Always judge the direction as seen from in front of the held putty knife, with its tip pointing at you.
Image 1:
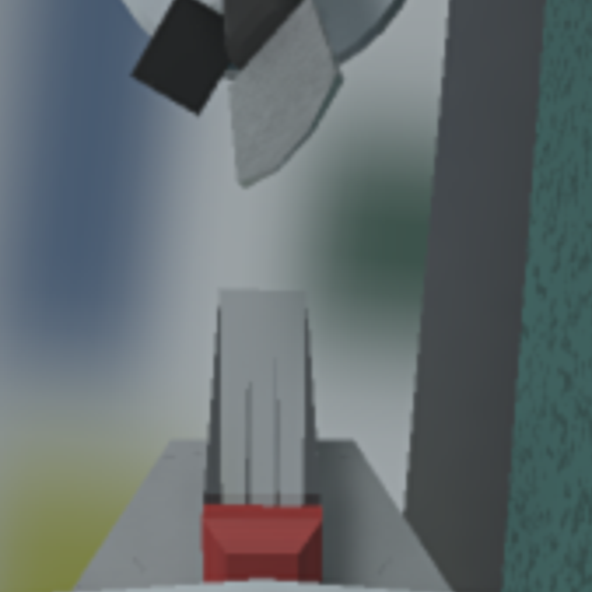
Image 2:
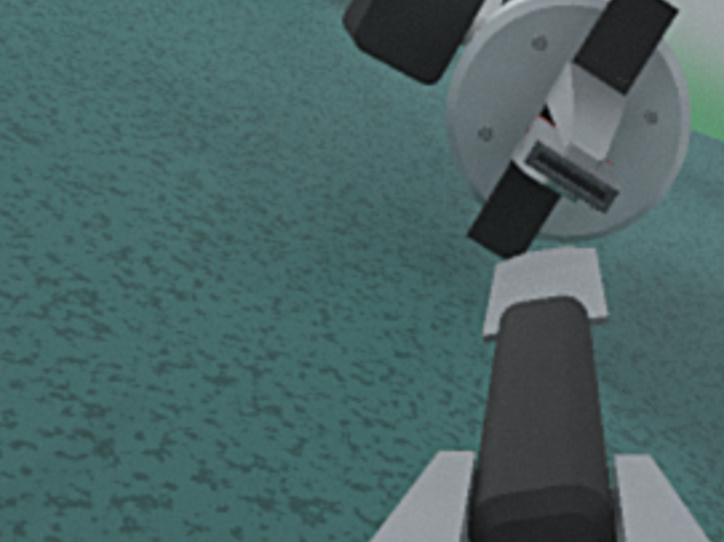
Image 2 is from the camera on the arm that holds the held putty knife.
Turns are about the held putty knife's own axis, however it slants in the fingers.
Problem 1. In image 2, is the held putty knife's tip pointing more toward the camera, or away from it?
away
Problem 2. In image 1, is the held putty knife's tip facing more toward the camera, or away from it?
toward
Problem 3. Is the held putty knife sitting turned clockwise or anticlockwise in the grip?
clockwise
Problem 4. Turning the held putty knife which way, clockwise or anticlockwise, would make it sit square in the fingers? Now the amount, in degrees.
anticlockwise, 11°
